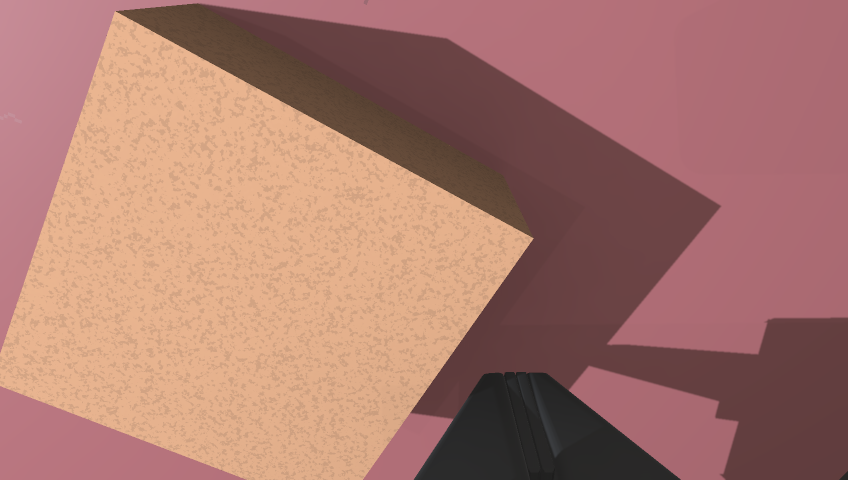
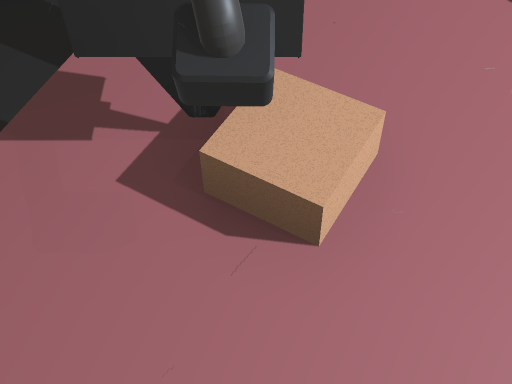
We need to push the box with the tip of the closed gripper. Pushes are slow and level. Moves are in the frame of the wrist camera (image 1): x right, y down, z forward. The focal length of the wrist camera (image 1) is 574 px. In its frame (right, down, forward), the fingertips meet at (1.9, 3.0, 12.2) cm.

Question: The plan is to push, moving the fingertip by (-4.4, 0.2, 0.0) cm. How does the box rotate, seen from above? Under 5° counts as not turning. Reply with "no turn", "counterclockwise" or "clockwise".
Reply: clockwise
